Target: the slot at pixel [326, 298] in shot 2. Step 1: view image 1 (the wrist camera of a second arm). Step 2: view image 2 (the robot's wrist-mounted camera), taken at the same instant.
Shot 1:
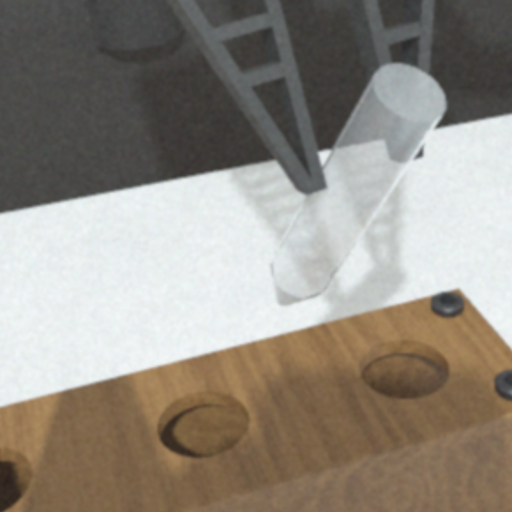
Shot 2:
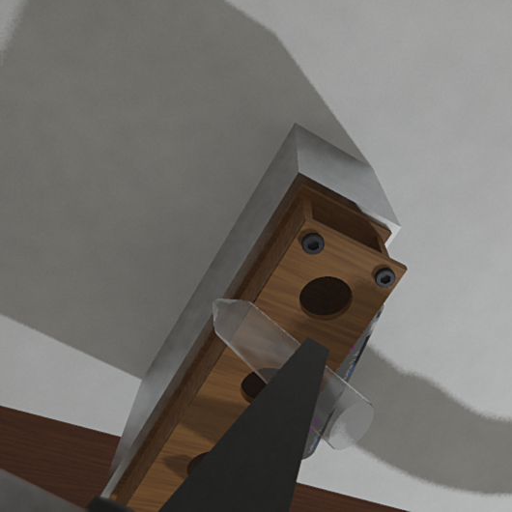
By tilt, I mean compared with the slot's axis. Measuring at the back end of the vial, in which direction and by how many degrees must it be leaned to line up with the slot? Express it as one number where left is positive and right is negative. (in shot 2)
+31°

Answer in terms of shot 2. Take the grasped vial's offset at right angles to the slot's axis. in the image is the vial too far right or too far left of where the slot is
too far left

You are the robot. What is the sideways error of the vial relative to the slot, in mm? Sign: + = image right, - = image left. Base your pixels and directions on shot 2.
-31.1 mm

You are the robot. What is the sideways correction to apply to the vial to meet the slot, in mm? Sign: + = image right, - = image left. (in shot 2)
+31.1 mm
